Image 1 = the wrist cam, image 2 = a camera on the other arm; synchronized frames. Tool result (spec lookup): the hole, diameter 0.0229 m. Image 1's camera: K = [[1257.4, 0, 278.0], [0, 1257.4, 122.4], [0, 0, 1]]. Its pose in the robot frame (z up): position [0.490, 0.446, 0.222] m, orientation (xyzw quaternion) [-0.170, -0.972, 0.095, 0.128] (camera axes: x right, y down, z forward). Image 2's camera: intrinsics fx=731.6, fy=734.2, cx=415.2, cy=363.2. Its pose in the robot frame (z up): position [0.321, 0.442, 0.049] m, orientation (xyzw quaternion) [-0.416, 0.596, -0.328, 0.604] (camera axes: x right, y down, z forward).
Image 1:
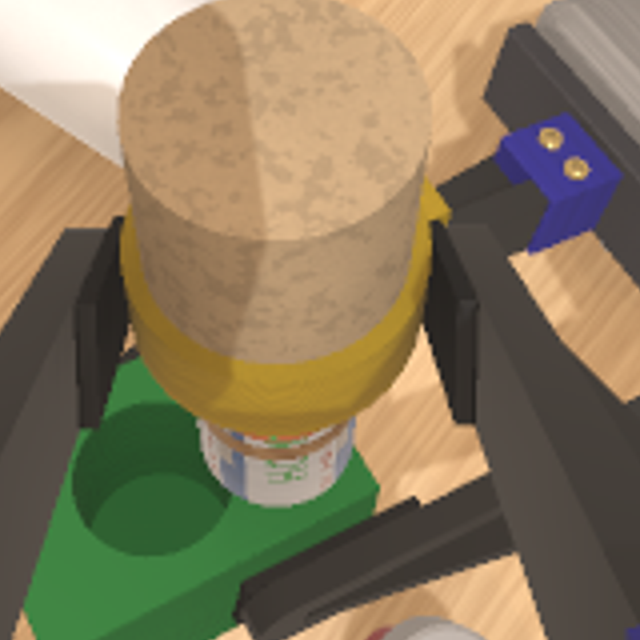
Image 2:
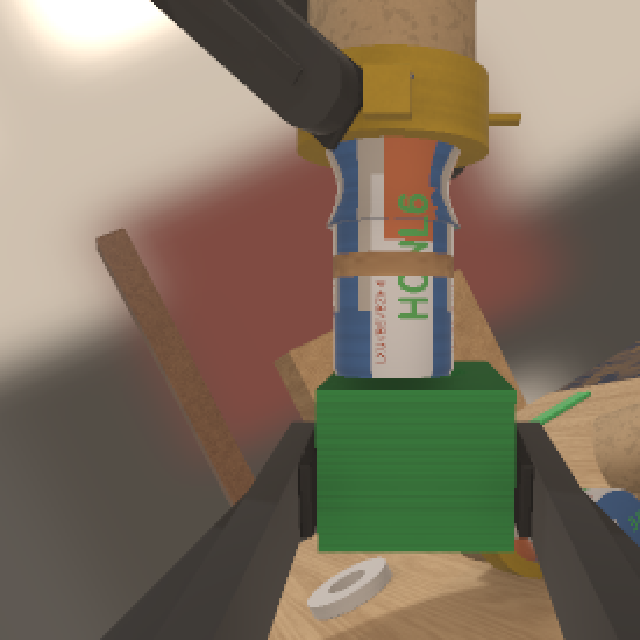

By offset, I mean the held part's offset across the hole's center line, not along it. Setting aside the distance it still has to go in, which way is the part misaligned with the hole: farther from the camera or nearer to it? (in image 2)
Nearer
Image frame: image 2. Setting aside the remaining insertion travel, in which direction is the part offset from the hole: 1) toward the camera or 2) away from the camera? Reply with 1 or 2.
1
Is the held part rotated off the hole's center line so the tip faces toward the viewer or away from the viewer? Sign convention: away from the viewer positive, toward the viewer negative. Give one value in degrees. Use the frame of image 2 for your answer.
-2
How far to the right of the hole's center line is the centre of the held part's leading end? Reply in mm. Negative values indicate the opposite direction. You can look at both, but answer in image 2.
-3.6
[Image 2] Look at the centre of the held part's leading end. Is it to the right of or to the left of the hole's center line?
Left
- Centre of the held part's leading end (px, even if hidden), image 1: (277, 434)
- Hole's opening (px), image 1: (153, 476)
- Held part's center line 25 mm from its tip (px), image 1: (276, 354)
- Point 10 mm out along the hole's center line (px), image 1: (150, 446)
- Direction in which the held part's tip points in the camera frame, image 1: [0.00, 0.60, 0.80]
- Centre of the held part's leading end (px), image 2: (393, 374)
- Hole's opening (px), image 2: (412, 371)
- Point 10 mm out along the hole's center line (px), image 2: (412, 323)
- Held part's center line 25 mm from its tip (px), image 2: (393, 235)
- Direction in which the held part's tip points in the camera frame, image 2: [0.00, 1.00, 0.06]
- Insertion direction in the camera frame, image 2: [0.00, 1.00, 0.10]
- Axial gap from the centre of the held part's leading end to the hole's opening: 1.6 mm
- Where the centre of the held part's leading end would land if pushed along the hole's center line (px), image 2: (393, 382)
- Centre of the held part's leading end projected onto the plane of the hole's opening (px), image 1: (276, 438)
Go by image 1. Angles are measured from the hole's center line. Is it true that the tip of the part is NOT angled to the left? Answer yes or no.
yes
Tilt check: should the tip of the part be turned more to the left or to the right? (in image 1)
left
